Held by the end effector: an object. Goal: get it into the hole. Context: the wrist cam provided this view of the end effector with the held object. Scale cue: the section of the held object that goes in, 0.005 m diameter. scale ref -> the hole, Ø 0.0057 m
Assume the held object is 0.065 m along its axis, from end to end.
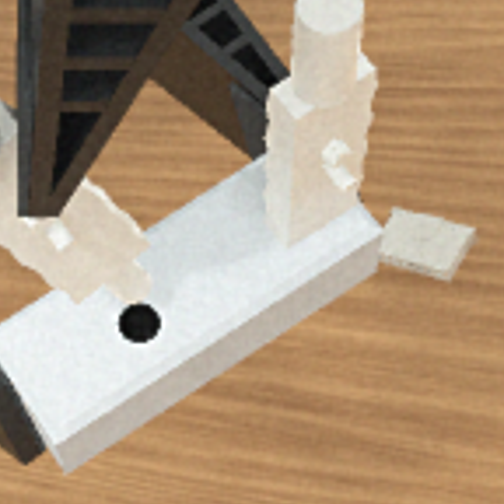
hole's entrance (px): (139, 323)
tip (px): (134, 286)
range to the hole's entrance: 21.9 cm
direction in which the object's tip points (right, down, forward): [0.44, 0.34, 0.83]
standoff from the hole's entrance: 9.0 mm
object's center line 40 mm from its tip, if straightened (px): (111, 149)
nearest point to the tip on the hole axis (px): (135, 299)
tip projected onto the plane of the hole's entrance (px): (138, 310)
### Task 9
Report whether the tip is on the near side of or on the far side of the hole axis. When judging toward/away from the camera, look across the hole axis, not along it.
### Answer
far side
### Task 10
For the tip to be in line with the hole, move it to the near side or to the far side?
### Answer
near side
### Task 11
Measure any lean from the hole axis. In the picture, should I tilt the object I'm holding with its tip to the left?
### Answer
Yes
